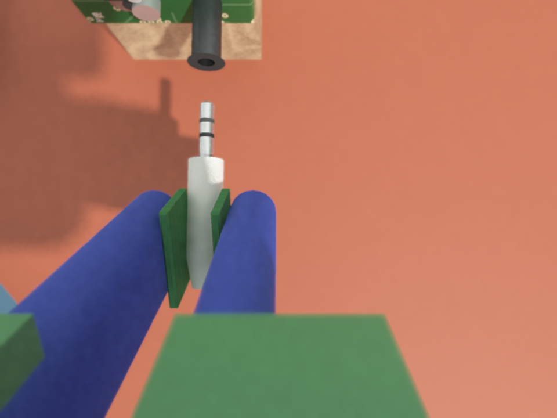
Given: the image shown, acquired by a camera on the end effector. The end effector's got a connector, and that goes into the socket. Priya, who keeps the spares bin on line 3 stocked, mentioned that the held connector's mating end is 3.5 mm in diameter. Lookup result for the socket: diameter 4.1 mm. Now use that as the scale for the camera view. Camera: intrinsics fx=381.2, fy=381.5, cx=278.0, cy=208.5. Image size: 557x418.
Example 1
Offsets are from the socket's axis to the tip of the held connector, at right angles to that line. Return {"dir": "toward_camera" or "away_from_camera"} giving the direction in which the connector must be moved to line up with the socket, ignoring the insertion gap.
{"dir": "toward_camera"}
